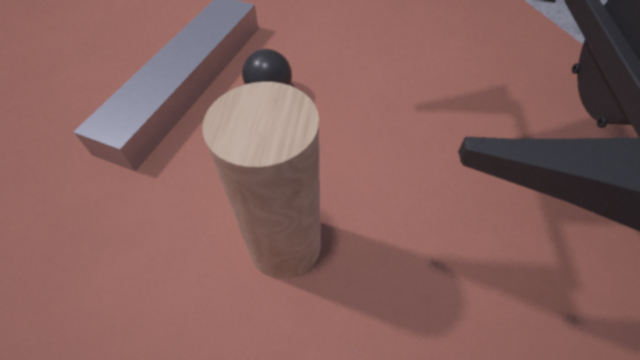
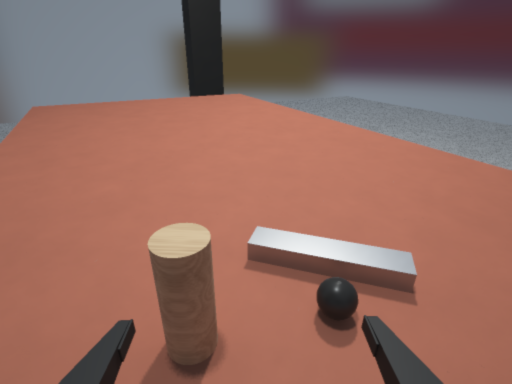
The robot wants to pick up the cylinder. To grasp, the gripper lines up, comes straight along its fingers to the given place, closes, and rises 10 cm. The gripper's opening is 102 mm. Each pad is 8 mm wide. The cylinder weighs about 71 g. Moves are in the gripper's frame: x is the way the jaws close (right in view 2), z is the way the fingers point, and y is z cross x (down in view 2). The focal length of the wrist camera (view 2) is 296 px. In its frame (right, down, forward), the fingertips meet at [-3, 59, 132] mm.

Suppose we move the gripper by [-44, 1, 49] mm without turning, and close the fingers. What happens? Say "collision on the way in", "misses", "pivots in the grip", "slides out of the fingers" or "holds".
slides out of the fingers

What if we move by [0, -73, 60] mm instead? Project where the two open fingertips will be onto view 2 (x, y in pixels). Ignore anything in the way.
[150, 128] and [344, 128]

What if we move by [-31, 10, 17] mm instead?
[87, 312] and [288, 309]
